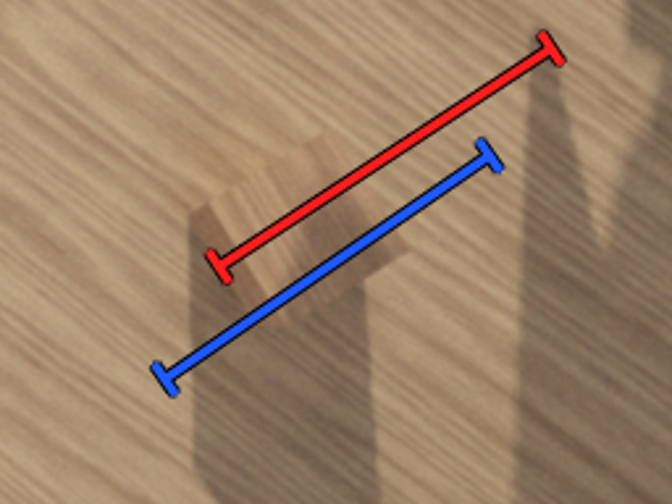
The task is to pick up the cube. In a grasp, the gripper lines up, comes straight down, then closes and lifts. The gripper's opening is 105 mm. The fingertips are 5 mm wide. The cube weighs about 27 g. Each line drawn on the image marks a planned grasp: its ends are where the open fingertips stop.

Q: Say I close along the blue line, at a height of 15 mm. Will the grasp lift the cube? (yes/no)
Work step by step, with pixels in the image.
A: Open fingertips: (164, 379) and (489, 155)
Way in: clear.
The fingers overlap it by 20 mm from their tips.
Width at the pads: 35 mm
Once gripped, the pads press on it head-on.
Weight: about 27 g
Center of mass: (291, 231), 13 mm horizontally from the middle of where it's gripped
The pads can hold that.
Answer: yes
